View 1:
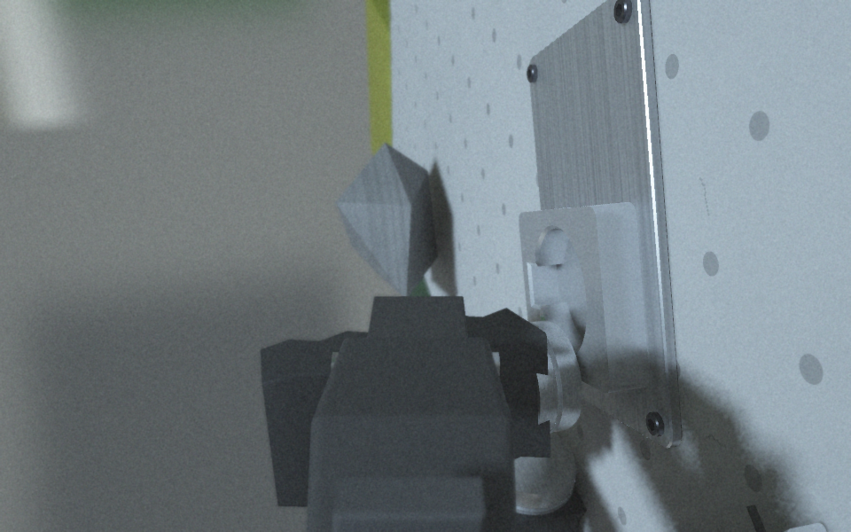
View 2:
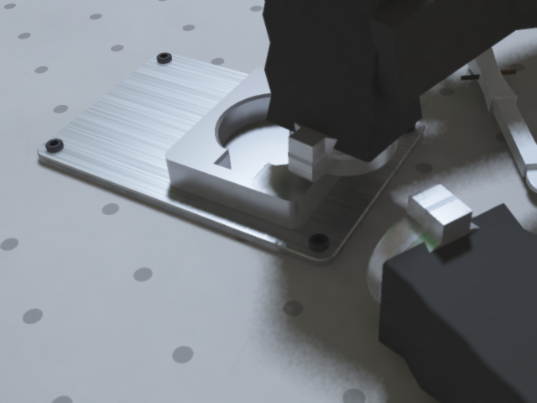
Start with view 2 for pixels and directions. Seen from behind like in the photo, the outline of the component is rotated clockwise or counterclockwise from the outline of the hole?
clockwise
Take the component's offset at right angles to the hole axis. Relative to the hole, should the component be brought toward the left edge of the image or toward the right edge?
It should be brought toward the left edge.
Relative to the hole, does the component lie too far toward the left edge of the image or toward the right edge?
It lies too far toward the right edge.
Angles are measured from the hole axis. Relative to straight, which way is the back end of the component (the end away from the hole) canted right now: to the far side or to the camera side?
Far side
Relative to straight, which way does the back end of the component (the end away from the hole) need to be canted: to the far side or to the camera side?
Camera side
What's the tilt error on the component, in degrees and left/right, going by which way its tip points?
2° left
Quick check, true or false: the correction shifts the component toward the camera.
False
